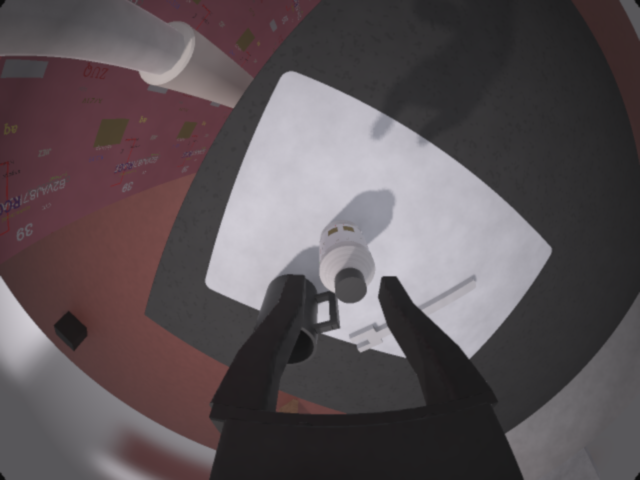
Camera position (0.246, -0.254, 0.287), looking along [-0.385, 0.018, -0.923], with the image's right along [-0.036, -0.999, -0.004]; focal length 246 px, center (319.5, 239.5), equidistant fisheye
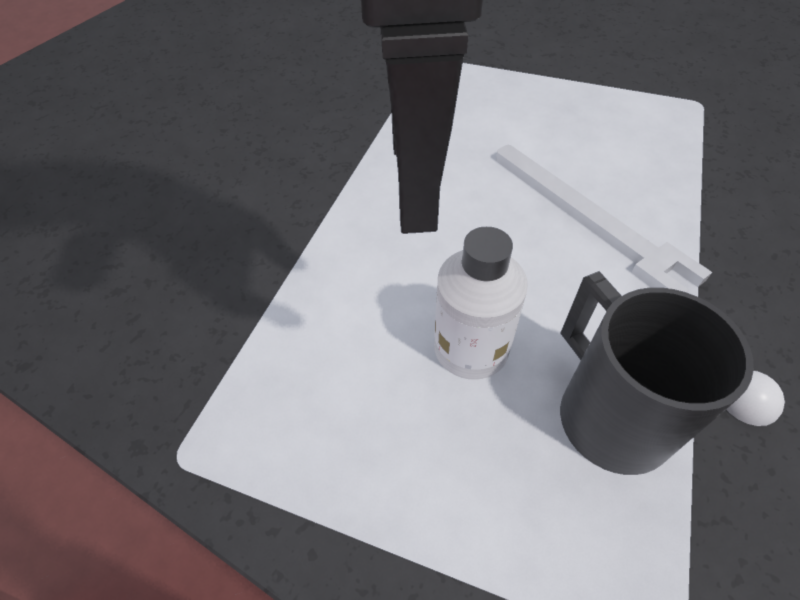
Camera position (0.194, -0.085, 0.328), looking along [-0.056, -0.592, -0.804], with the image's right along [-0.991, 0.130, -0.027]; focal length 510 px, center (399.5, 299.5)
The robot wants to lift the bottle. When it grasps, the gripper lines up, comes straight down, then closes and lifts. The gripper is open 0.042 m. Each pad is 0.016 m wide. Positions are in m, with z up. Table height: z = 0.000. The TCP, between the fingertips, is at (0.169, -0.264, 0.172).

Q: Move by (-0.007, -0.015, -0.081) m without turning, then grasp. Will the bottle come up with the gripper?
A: No

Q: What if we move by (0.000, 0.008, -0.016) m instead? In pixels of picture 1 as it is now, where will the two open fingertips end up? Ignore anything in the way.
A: (294, 272) and (362, 273)

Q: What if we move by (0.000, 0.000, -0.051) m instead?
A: (309, 248) and (365, 250)
